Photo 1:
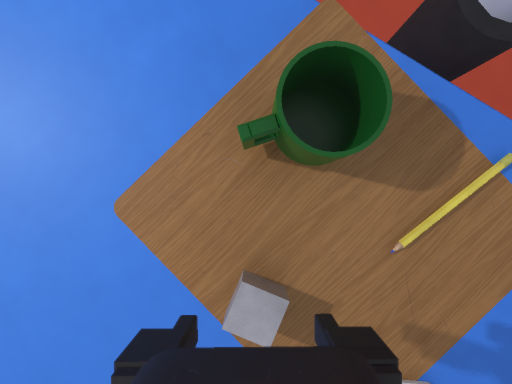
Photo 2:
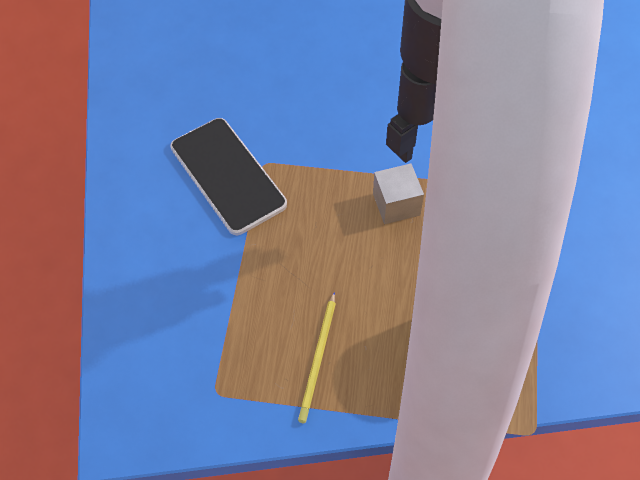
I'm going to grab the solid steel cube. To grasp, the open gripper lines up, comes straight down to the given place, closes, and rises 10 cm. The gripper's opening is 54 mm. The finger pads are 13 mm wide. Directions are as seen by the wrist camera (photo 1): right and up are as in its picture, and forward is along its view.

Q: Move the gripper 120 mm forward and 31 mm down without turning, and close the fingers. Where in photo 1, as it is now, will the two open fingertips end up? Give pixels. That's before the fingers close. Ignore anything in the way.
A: (222, 309) and (289, 308)

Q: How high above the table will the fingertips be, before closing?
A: 25 mm

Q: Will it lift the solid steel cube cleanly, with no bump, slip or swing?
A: Yes

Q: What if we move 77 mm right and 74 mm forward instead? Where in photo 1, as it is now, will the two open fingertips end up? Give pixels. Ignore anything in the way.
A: (330, 286) and (410, 285)

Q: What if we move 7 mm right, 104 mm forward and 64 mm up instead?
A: (229, 191) and (301, 190)
